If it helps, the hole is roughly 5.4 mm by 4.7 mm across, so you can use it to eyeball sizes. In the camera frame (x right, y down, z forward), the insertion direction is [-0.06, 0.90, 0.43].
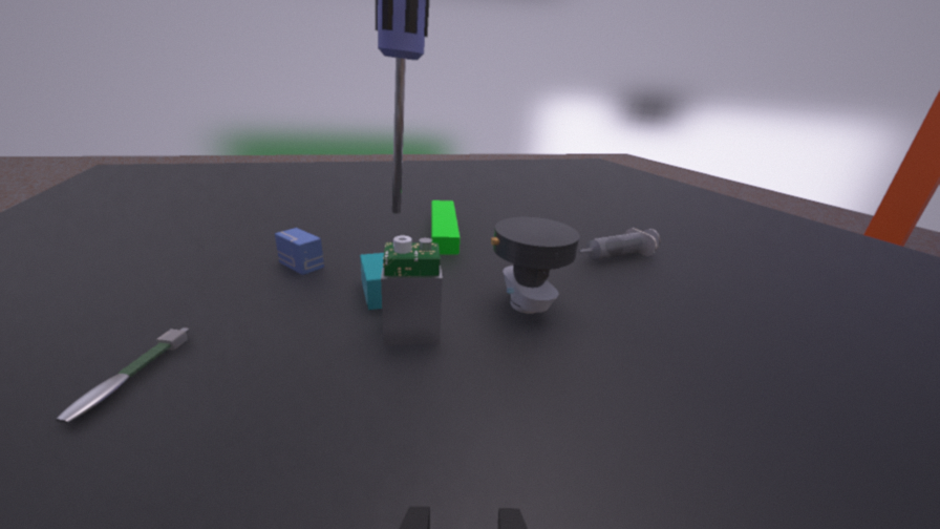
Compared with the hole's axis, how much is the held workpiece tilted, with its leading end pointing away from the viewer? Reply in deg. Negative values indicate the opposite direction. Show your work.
If it were straight, the held workpiece would be seen about 72° from end-on
It's seen about 71° from end-on
Its top leans 72 - 71 = 1° toward the viewer, so its leading end points away from the viewer
=> 1
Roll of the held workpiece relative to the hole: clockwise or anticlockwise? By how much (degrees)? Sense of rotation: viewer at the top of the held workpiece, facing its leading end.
Hard to tell from this view: probably between 5° clockwise and 49° anticlockwise. I'd look again from closer, or from another side.
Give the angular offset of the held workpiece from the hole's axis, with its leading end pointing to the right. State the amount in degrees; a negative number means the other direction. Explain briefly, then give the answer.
Leading end at (396,212)
50 mm back along its center line: (399,116)
If it were straight, that would be at (394,116)
The difference has a component of 4.8 px to the right
At about 2.04 px/mm, that's 4.8 / 2.04 = 2.4 mm
Its top leans asin(2.4 / 50) = 3° that way, so its leading end points to the left
=> -3
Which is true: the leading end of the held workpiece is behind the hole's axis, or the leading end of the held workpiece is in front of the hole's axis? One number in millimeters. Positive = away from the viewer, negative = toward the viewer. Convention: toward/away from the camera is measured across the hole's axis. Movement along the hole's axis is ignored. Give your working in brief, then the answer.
Leading end at (396,212), hole at (402,238)
Gap along the axis ≈ 15.6 mm
Pushed straight in, it lands at (396,238)
Its miss has a component of 0.1 px toward the viewer
Scale that way ≈ 0.65 px/mm
Offset = 0.1 / 0.65 = 0.2 mm
=> -0.2
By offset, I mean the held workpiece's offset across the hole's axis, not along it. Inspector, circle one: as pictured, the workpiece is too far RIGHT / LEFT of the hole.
Left
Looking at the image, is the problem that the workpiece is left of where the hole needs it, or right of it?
It's left of it.
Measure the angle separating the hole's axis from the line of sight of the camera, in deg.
68°
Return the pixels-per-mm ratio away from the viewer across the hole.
0.6
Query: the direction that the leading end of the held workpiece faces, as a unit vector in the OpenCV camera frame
[-0.11, 0.90, 0.43]
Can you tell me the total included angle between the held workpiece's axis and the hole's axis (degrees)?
3°
